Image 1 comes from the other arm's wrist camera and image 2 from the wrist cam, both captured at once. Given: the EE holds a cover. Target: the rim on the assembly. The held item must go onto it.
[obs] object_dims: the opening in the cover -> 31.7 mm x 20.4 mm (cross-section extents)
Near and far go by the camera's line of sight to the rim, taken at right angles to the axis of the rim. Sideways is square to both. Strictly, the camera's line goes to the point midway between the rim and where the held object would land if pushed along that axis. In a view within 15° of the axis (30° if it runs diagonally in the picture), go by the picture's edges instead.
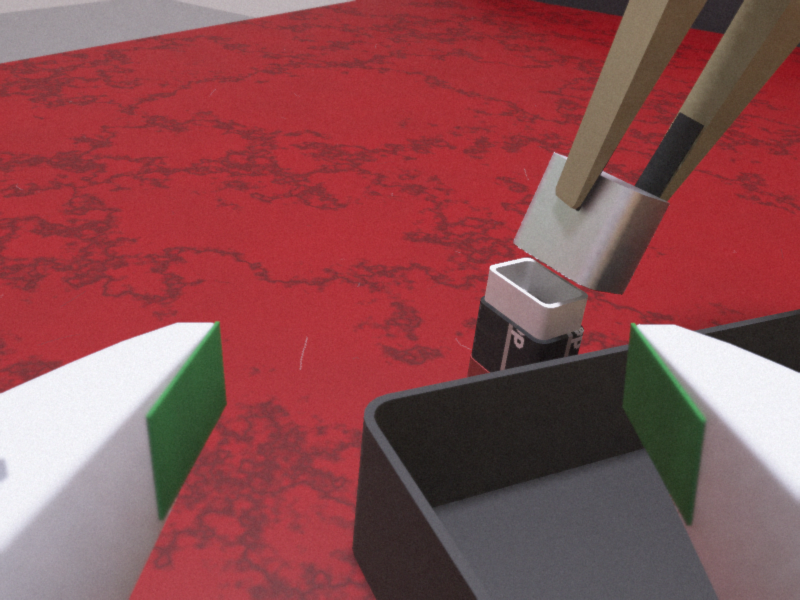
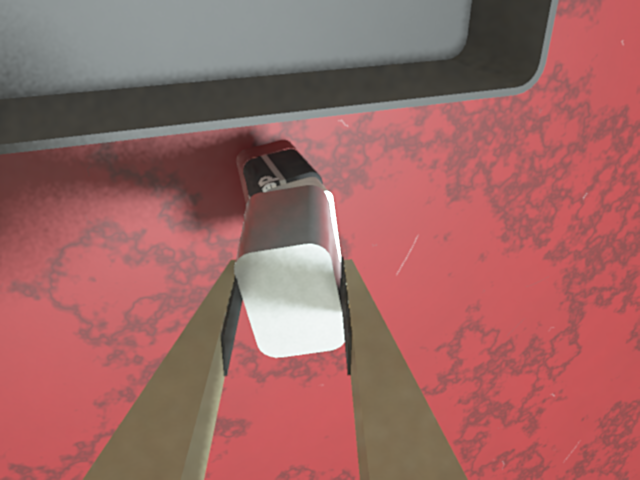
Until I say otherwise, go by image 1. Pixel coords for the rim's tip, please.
(537, 281)
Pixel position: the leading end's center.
(566, 268)
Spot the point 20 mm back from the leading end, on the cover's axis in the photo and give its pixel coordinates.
(593, 212)
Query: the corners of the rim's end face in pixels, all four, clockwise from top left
(486, 266), (529, 256), (591, 296), (547, 309)
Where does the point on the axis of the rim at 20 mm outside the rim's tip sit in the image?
(549, 227)
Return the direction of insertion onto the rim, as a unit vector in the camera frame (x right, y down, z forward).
[-0.10, 0.86, 0.50]
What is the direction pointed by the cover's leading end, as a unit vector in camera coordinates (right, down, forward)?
[-0.37, 0.88, 0.30]
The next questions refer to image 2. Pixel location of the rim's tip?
(309, 238)
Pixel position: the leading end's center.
(295, 239)
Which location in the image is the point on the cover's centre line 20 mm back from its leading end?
(293, 277)
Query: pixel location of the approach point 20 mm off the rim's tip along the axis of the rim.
(331, 269)
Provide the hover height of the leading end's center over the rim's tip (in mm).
6.6
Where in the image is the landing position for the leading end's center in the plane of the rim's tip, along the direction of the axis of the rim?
(289, 229)
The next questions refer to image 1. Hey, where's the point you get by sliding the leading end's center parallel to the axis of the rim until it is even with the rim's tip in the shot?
(563, 285)
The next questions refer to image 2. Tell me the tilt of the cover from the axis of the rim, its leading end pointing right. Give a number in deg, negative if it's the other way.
18
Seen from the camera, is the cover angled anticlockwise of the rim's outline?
Yes
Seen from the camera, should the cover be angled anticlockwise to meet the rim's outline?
No
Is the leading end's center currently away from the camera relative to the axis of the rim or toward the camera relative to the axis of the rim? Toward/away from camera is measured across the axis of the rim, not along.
toward
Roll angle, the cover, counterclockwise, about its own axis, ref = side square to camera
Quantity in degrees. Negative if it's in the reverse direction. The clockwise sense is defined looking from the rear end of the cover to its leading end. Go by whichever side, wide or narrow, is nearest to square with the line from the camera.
14
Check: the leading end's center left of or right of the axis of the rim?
left
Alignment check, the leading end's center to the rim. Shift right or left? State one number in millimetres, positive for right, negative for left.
3.8
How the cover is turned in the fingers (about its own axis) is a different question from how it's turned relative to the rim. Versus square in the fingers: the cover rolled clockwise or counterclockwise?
counterclockwise
